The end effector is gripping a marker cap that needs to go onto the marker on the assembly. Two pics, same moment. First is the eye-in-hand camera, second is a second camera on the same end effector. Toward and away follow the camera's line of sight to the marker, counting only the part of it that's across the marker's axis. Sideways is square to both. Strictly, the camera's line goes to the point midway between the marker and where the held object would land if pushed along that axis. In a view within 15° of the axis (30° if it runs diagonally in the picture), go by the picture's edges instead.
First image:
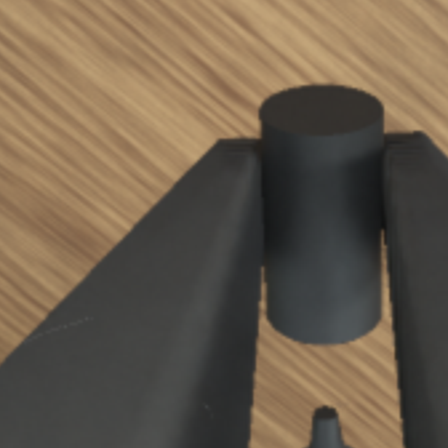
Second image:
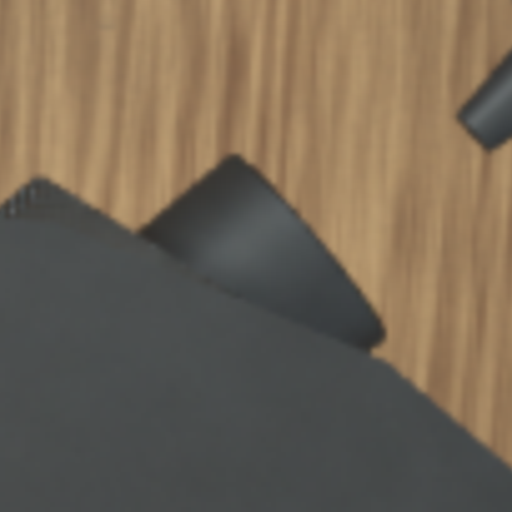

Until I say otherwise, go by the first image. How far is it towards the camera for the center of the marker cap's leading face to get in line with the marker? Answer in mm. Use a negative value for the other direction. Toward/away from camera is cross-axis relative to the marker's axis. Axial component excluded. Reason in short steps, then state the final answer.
The first image: leading end at [324, 312], marker at [325, 413]
The second image: leading end at [309, 242], marker at [472, 133]
Let g be the gap along the axis, d the offset away from the first image's camera, and s the offset to the right in the first image
s ≈ 0.5 mm
In the first image it looks 12.7 mm out along the axis: 0.82 g + 0.58 d = 12.7
In the second image it looks 12.6 mm out along the axis: 0.99 g + 0.12 d - 0.03 s = 12.6
Solving: g = 12.2 mm, d = 4.7 mm
=> 4.7
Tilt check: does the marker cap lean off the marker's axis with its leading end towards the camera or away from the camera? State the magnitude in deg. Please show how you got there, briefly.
If it were straight, the marker cap would be seen about 59° from end-on
It's seen about 57° from end-on
Its tail end leans 59 - 57 = 2° towards the camera, so its leading end points away from the camera
=> away, 2°
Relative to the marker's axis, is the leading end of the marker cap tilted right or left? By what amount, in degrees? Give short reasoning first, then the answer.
Leading end at [324, 312]
20 mm back along its center line: [322, 176]
If it were straight, that would be at [317, 174]
The difference has a component of 4.7 px right
At about 7.98 px/mm, that's 4.7 / 7.98 = 0.6 mm
Its tail end leans asin(0.6 / 20) = 2° that way, so its leading end points left
=> left, 2°
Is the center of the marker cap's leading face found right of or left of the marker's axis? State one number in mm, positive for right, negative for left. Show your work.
Leading end at [324, 312], marker at [325, 413]
Gap along the axis ≈ 12.2 mm
Pushed straight on, it lands at [327, 392]
Its miss has a component of 3.5 px right
Scale that way ≈ 7.55 px/mm
Offset = 3.5 / 7.55 = 0.5 mm
=> 0.5
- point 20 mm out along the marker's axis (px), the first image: [318, 278]
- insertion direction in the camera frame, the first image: [0.05, 0.94, 0.34]
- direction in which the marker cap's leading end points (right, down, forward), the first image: [0.02, 0.92, 0.38]
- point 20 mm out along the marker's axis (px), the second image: [236, 342]
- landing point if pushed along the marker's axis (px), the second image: [449, 120]
